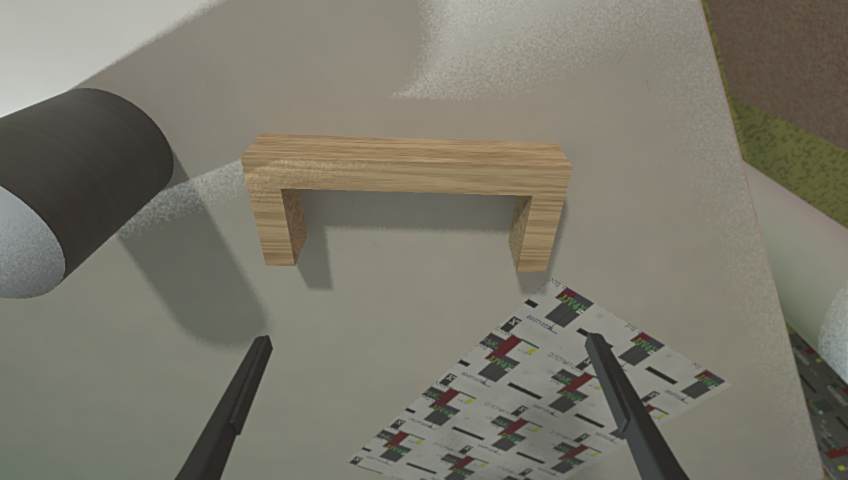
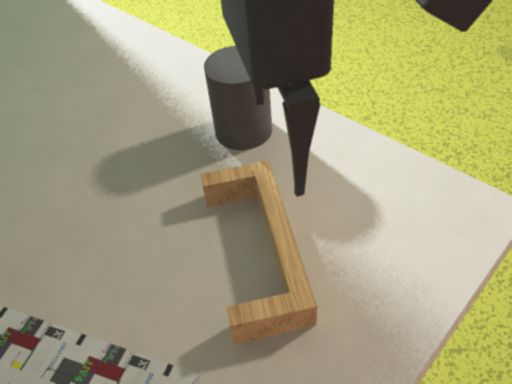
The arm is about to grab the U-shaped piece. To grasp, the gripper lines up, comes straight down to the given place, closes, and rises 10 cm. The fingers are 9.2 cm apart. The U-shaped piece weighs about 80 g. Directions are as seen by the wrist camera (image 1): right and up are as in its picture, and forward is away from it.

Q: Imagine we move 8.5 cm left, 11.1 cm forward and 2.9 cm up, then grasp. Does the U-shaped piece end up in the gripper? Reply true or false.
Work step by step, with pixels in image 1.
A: Open fingertips: (193, 240) and (357, 239)
Their height above the table: 2.7 cm
Way in: clear.
The fingers overlap it by 0.4 cm from their tips.
Width at the pads: 1.6 cm
Once gripped, the pads press on it head-on.
Weight: about 80 g
Center of mass: (408, 185), 7.9 cm horizontally from the middle of where it's gripped
The pads can hold that.
Answer: true
